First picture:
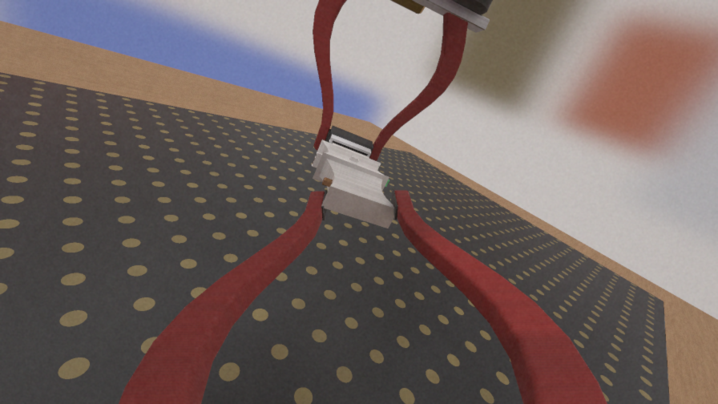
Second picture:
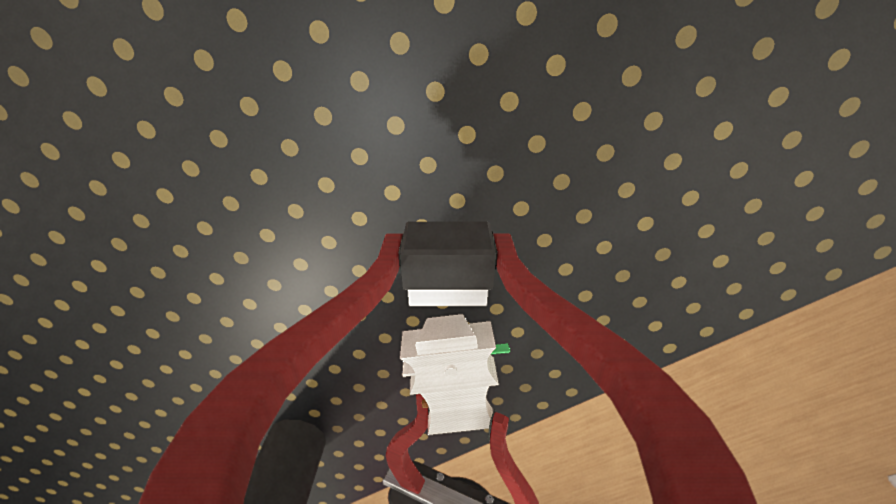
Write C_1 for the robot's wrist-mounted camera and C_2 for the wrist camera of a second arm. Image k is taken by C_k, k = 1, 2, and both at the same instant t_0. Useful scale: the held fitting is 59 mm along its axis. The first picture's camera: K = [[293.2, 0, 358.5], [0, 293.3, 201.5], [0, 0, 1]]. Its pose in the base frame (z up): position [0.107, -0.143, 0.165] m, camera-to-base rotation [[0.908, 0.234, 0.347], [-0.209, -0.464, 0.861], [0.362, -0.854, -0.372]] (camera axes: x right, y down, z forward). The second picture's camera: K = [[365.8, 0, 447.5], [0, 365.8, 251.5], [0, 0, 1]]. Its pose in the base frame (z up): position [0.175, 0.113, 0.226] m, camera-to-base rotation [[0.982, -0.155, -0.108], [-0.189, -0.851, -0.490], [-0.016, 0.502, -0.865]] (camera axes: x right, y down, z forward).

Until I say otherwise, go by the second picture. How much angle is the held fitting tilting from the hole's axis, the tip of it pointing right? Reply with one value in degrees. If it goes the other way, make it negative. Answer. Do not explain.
-7

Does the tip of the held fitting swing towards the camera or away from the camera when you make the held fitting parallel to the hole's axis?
Towards

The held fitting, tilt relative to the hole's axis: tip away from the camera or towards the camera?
Away

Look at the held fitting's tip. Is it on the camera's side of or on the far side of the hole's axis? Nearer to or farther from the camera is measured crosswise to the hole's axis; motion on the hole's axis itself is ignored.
Camera's side

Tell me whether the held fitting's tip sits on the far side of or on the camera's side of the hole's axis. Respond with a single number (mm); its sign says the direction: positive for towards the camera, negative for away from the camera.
4.0

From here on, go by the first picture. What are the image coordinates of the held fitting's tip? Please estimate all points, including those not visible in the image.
(346, 159)

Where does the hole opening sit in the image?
(346, 157)

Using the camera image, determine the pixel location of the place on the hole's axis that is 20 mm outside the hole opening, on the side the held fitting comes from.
(345, 169)

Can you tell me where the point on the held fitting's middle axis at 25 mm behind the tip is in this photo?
(351, 176)

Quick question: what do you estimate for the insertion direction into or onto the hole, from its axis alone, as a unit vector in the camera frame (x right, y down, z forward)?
[0.00, -0.48, 0.88]

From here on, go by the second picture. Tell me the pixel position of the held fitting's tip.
(445, 327)

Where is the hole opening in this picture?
(448, 289)

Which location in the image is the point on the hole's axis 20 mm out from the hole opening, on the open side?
(448, 327)

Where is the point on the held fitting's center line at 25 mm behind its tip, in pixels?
(452, 371)

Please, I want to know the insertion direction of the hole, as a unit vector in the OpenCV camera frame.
[0.00, -0.82, -0.57]

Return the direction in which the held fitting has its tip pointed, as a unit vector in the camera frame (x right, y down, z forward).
[-0.12, -0.85, -0.51]

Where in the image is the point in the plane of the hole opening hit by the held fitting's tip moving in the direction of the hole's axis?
(444, 296)

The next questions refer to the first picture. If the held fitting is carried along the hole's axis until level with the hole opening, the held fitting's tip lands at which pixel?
(347, 151)

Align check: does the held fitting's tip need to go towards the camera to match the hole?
No
